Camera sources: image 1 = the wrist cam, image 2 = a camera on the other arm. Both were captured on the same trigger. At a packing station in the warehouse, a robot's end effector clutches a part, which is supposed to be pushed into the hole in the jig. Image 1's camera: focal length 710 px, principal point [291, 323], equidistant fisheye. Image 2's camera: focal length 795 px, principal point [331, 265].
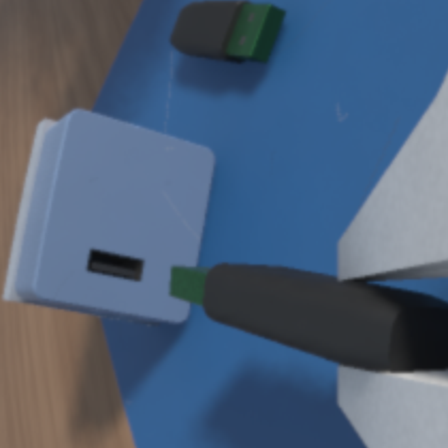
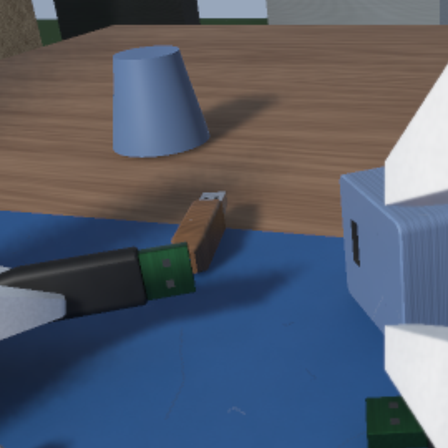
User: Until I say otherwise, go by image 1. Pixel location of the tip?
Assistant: [205, 282]

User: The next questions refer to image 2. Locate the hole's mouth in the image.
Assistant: [355, 243]

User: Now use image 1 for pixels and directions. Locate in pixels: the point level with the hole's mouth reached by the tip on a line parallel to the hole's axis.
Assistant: [106, 283]

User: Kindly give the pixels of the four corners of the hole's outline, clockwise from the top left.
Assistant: [90, 247], [144, 259], [141, 282], [85, 271]

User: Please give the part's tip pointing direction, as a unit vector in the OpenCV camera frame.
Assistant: [-0.57, -0.17, 0.80]

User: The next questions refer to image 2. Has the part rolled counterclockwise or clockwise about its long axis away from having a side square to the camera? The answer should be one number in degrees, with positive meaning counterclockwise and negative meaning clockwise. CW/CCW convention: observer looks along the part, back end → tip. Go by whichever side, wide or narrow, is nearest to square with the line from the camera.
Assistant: -16.3

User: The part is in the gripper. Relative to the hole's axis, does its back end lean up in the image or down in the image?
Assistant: Up

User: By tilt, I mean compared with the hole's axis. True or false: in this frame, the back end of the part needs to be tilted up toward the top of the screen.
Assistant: False

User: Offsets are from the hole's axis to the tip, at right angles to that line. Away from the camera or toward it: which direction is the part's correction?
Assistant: Toward the camera.

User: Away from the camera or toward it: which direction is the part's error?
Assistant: Away from the camera.

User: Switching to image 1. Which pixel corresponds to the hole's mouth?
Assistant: [115, 265]

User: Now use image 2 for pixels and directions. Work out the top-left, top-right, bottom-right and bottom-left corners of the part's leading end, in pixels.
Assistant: [187, 241], [195, 286], [196, 292], [187, 245]

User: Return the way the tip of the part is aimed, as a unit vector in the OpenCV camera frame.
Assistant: [0.97, -0.18, 0.15]

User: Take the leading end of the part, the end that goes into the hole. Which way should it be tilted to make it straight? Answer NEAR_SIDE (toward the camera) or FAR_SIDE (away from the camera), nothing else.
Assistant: FAR_SIDE

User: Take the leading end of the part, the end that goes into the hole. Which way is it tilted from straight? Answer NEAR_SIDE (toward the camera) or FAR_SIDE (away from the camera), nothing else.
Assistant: NEAR_SIDE

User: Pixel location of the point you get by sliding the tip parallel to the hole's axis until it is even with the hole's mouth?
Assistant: [349, 232]

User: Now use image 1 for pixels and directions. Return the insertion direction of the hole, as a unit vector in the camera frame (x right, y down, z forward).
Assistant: [-0.58, -0.05, 0.81]

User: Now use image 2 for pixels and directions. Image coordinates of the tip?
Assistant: [191, 266]

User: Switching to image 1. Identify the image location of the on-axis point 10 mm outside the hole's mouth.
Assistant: [135, 264]

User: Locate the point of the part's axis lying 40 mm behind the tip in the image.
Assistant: [390, 329]

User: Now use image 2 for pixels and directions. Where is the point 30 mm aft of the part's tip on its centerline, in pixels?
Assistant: [66, 288]

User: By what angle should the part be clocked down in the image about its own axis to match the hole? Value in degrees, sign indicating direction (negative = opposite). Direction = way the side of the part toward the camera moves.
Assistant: 8.9
